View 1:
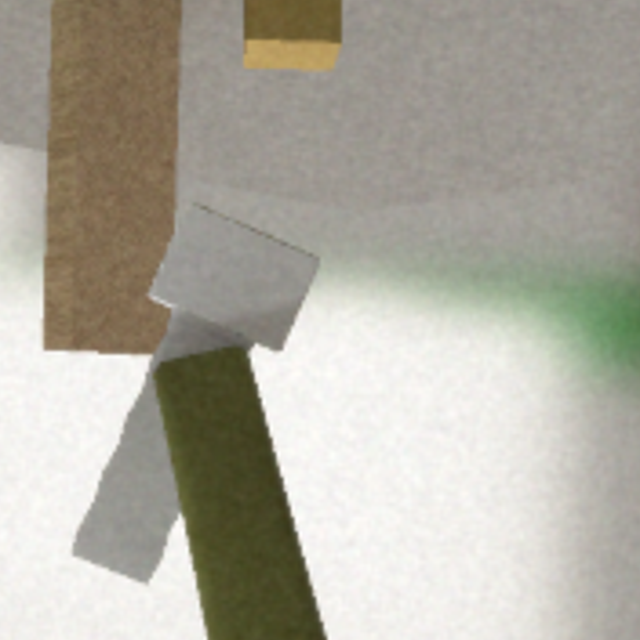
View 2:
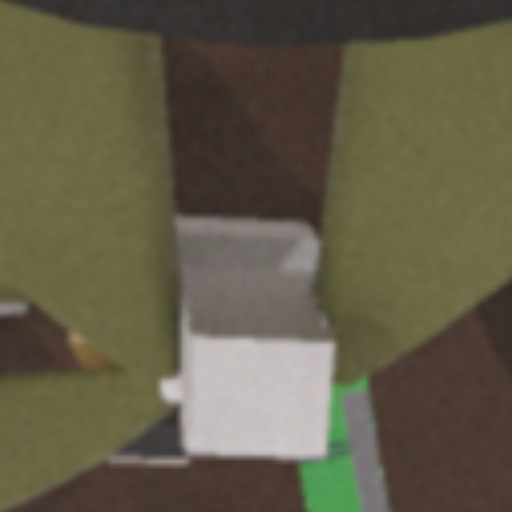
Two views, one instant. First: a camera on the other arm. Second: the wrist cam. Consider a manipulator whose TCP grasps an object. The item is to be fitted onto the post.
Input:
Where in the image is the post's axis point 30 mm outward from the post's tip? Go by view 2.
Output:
(84, 226)

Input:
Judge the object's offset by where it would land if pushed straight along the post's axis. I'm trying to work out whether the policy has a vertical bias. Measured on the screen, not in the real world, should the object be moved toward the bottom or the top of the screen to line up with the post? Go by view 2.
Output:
Top

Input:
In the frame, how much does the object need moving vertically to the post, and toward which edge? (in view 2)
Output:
3.4 mm, toward the top edge

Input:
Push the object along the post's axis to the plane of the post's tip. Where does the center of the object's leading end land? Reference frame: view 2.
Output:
(232, 333)

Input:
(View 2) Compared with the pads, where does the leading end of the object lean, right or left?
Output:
left

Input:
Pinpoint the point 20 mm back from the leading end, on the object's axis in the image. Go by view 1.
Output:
(183, 396)

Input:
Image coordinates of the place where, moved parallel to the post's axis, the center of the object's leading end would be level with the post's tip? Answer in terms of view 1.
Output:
(253, 93)

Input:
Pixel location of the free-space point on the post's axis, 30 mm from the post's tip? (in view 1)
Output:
(288, 350)

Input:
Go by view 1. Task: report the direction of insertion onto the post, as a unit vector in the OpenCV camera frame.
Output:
[0.01, -1.00, -0.01]

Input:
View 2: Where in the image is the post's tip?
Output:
(109, 301)

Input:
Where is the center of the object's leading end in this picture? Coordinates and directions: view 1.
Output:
(252, 236)

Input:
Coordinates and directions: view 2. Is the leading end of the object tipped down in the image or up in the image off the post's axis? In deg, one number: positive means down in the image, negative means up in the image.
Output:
-23

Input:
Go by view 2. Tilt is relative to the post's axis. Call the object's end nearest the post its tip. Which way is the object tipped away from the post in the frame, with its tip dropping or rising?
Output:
rising

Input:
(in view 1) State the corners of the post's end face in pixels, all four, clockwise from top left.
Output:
(245, 39), (342, 42), (332, 70), (243, 67)

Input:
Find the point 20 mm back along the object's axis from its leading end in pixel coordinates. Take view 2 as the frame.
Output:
(245, 342)

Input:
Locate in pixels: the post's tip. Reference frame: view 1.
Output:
(290, 55)

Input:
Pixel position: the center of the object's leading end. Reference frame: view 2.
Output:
(235, 301)

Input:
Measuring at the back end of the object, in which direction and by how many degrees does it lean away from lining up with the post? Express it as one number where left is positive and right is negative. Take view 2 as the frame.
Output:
-2°

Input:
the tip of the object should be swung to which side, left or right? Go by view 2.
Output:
right

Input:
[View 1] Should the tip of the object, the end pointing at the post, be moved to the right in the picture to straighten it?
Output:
No

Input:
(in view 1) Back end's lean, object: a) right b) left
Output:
b
